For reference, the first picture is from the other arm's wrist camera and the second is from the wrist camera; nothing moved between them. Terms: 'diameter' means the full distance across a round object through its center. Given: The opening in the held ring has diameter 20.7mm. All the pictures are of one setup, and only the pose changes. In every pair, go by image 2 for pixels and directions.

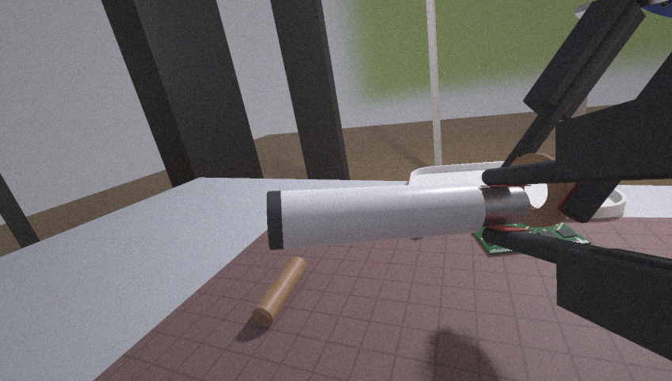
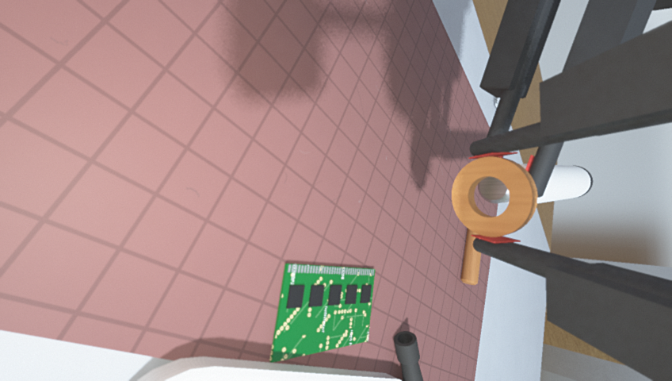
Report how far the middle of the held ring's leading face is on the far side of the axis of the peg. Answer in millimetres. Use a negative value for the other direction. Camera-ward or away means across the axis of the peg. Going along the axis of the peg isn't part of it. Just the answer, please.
-5.2
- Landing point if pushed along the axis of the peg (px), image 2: [503, 195]
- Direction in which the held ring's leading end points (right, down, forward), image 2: [0.81, -0.04, 0.58]
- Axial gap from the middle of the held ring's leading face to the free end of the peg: 11.1 mm

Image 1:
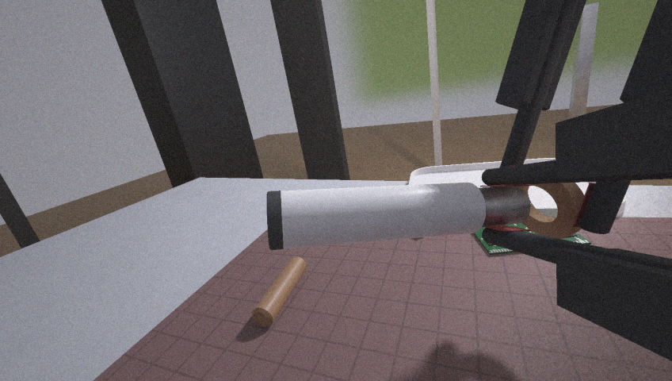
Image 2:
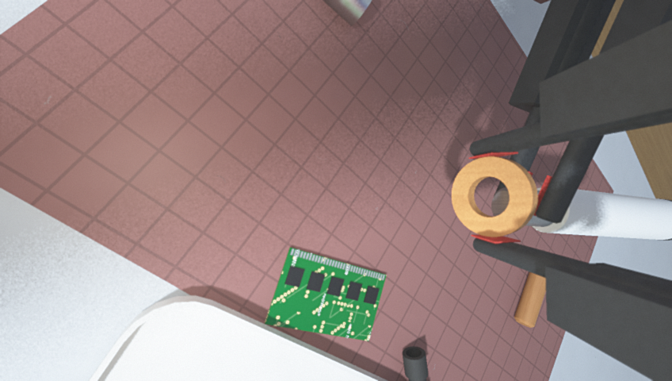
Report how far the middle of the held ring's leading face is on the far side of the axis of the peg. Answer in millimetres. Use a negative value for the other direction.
-1.0
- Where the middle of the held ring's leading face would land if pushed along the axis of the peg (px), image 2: [505, 197]
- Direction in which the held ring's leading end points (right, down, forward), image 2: [0.81, -0.04, 0.59]
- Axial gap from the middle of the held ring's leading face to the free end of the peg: 7.5 mm

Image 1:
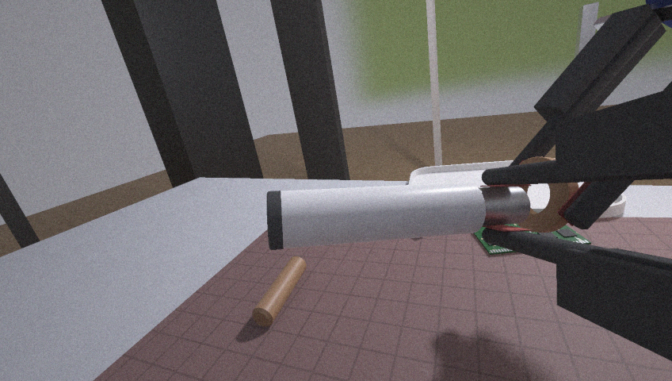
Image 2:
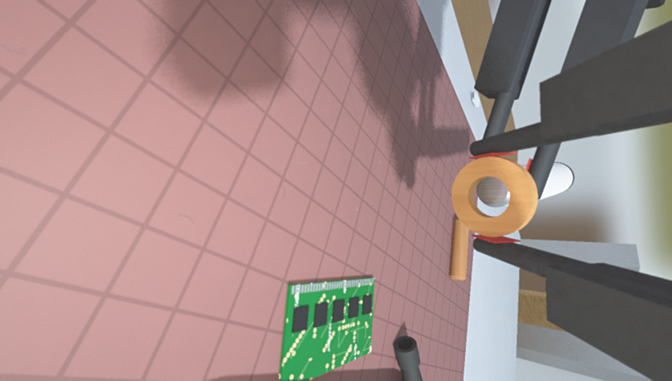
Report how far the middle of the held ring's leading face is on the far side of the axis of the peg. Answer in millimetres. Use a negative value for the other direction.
-3.6
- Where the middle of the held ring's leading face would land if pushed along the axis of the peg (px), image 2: [501, 194]
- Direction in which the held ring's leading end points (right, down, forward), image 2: [0.81, -0.04, 0.59]
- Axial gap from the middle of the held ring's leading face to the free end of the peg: 10.3 mm

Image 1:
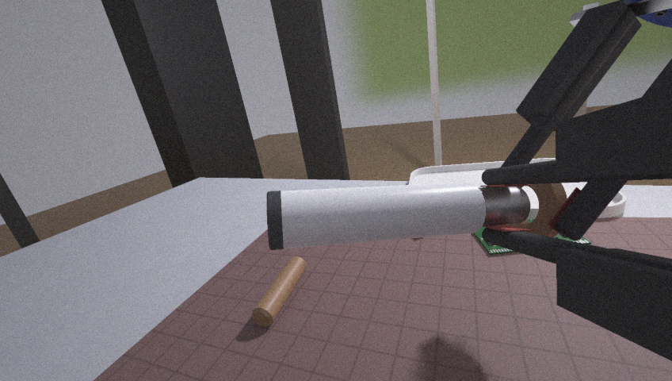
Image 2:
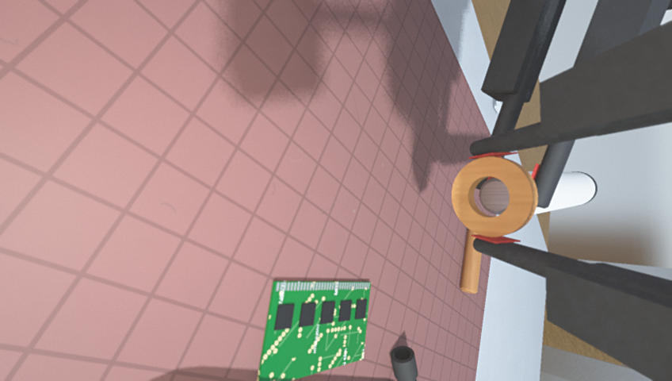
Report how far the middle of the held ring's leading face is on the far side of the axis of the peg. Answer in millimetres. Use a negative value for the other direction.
0.0
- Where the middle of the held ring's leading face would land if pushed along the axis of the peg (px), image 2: [495, 196]
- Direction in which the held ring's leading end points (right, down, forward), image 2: [0.81, -0.04, 0.59]
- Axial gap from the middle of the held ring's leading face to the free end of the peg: 2.3 mm

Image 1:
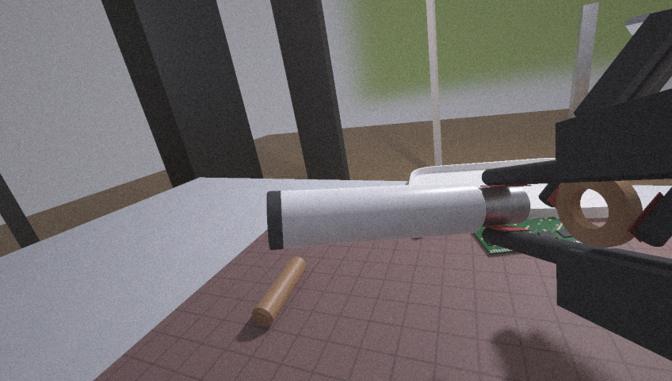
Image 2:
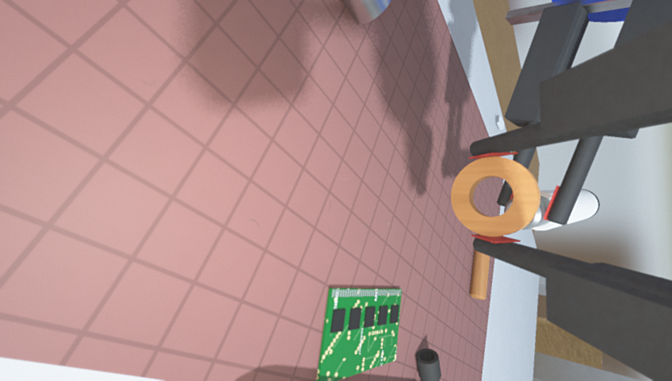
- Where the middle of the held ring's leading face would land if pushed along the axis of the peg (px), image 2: [518, 195]
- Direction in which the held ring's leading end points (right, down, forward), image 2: [0.70, 0.06, 0.71]
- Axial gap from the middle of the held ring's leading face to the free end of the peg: 32.1 mm

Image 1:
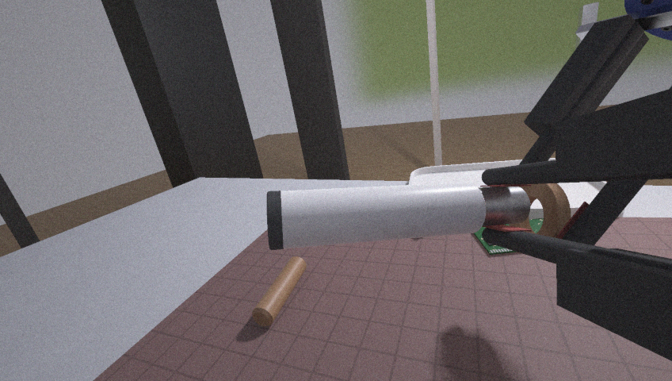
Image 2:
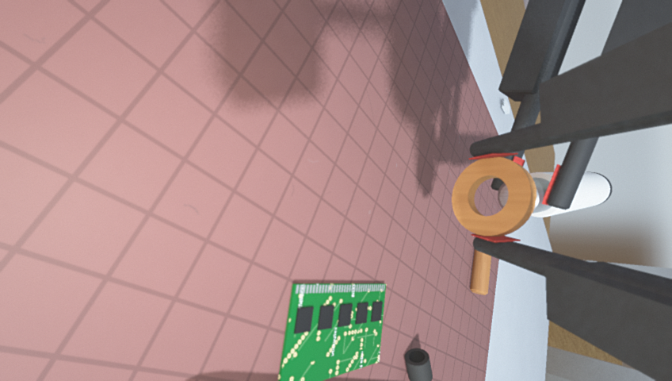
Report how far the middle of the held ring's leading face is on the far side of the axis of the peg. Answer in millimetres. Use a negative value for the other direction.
6.8
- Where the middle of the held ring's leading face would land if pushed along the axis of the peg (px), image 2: [501, 196]
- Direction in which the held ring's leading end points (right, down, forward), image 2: [0.83, 0.18, 0.54]
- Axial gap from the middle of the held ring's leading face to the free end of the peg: 8.7 mm
